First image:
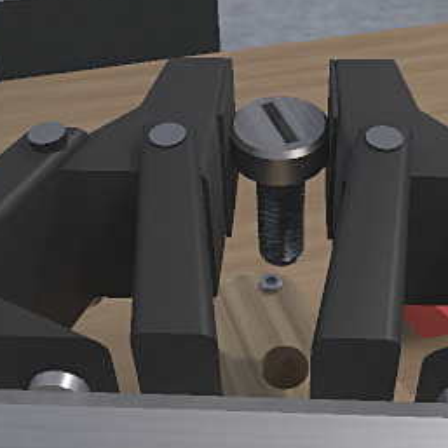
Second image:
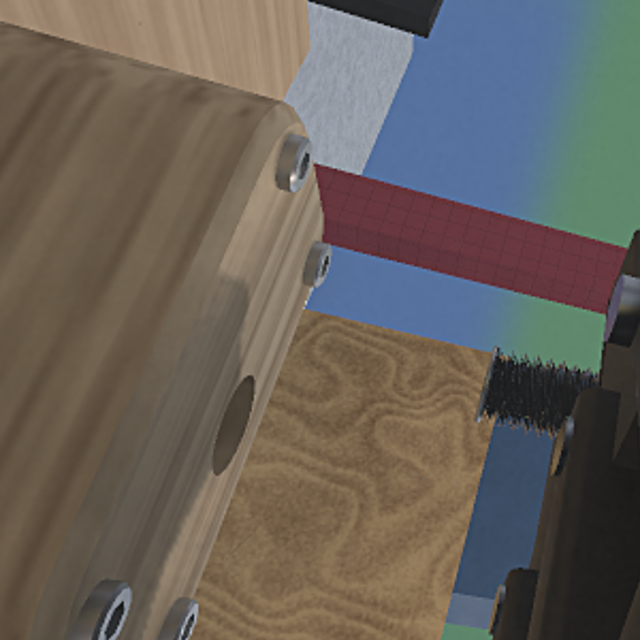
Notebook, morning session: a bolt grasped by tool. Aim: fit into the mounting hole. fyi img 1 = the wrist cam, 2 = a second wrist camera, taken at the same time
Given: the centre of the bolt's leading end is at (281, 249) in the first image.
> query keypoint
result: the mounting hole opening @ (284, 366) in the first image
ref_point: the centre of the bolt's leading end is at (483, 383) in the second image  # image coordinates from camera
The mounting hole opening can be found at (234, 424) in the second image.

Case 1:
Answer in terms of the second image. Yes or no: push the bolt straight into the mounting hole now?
No. Shift the bolt 8 mm down in the image and 5 mm closer to the camera. Then push it straight in.
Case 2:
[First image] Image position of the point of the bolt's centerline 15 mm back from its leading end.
(280, 185)
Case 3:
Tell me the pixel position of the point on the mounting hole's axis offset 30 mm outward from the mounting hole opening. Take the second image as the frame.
(578, 494)
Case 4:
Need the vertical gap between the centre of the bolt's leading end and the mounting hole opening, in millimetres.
19
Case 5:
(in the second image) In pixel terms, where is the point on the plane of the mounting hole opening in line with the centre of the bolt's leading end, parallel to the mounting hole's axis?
(278, 336)
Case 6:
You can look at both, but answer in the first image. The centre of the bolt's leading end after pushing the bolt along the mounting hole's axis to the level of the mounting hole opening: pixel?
(282, 319)
